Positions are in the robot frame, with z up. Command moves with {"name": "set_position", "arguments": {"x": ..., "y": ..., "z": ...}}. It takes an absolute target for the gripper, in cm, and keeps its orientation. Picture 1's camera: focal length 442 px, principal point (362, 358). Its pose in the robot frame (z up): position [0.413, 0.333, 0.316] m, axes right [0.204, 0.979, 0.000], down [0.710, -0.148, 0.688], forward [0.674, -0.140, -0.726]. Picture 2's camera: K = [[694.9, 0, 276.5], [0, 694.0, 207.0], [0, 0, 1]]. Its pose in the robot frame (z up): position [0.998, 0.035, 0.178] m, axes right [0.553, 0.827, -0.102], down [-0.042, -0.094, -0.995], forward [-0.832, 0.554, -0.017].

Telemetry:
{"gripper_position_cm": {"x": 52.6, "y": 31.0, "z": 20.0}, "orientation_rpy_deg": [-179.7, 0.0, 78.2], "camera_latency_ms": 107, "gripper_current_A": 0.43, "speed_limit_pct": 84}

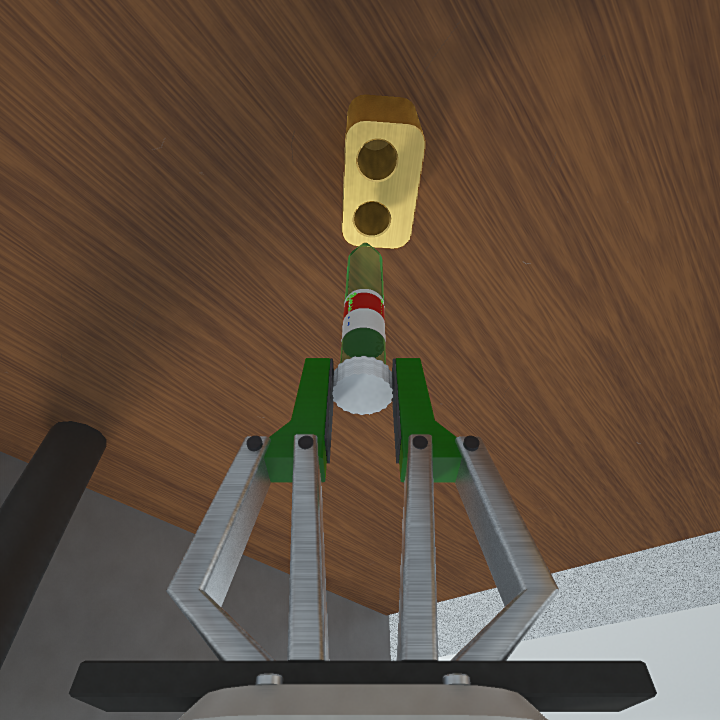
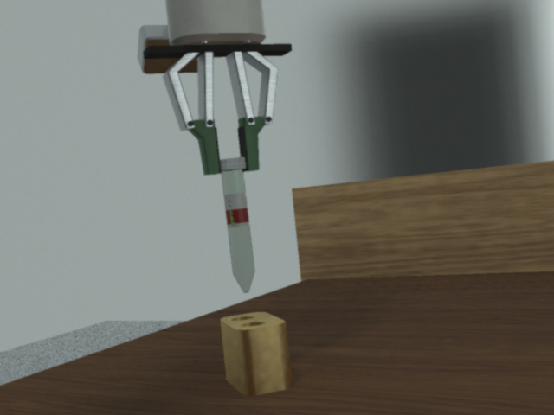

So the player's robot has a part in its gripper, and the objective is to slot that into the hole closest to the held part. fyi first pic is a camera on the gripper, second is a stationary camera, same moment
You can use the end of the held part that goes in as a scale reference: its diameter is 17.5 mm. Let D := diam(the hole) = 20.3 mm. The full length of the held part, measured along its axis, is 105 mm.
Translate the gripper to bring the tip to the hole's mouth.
{"name": "set_position", "arguments": {"x": 52.5, "y": 31.4, "z": 17.4}}
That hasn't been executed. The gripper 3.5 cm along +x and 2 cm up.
{"name": "set_position", "arguments": {"x": 56.1, "y": 31.0, "z": 22.0}}
